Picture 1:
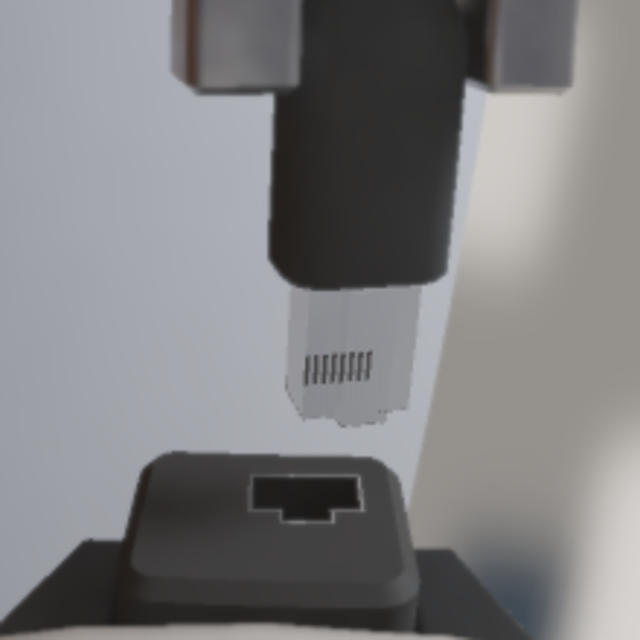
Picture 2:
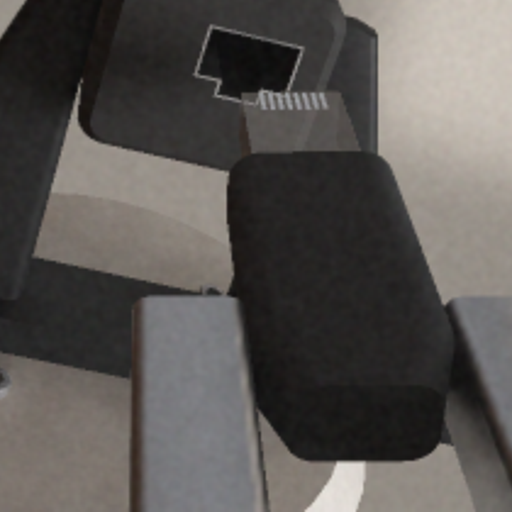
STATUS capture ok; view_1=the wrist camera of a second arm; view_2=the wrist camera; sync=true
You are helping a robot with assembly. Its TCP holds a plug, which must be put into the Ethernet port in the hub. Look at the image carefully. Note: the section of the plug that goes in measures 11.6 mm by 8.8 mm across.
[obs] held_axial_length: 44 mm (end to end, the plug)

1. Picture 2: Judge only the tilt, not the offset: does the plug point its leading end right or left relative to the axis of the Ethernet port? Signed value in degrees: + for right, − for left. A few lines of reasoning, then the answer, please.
Leading end at (289, 114)
30 mm back along its center line: (333, 295)
If it were straight, that would be at (330, 287)
The difference has a component of 1.3 px right
At about 10.97 px/mm, that's 1.3 / 10.97 = 0.1 mm
Its rear end leans asin(0.1 / 30) = 0° that way
So: 0
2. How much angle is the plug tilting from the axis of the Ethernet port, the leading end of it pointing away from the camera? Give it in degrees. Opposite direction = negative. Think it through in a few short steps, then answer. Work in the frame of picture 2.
Leading end at (289, 114)
30 mm back along its center line: (333, 295)
If it were straight, that would be at (330, 287)
The difference has a component of 8.3 px away from the camera
At about 8.78 px/mm, that's 8.3 / 8.78 = 0.9 mm
Its rear end leans asin(0.9 / 30) = 2° that way, so its leading end points toward the camera
So: -2
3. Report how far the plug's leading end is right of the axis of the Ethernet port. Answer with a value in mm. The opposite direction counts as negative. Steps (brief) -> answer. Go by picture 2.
Leading end at (289, 114), Ethernet port at (248, 61)
Gap along the axis ≈ 11.6 mm
Pushed straight in, it lands at (277, 67)
Its miss has a component of 26.8 px right
Scale that way ≈ 7.83 px/mm
Offset = 26.8 / 7.83 = 3.4 mm
So: 3.4
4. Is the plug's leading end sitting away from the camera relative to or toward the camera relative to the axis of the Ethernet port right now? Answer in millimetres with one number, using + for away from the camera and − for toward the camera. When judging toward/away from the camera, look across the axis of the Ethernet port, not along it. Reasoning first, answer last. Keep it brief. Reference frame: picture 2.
Picture 2: leading end at (289, 114), Ethernet port at (248, 61)
Picture 1: leading end at (345, 400), Ethernet port at (305, 493)
Let g be the gap along the axis, d the offset away from picture 2's camera, and s the offset to the right in picture 2
s ≈ 3.4 mm
In picture 2 it looks 7.0 mm out along the axis: 0.48 g + 0.88 d - 0.02 s = 7.0
In picture 1 it looks 10.0 mm out along the axis: 0.84 g - 0.47 d + 0.27 s = 10.0
Solving: g = 11.7 mm, d = 1.6 mm
So: 1.6
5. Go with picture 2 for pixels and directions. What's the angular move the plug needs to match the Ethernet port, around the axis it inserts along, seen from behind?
15 degrees clockwise
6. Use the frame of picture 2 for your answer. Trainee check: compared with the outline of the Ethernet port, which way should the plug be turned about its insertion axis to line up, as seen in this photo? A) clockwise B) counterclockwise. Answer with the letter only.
A
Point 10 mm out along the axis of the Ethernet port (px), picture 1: (309, 414)
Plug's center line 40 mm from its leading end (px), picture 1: (373, 15)
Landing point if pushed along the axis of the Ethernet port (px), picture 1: (339, 493)
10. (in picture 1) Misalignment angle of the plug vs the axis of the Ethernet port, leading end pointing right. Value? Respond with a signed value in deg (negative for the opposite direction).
-1
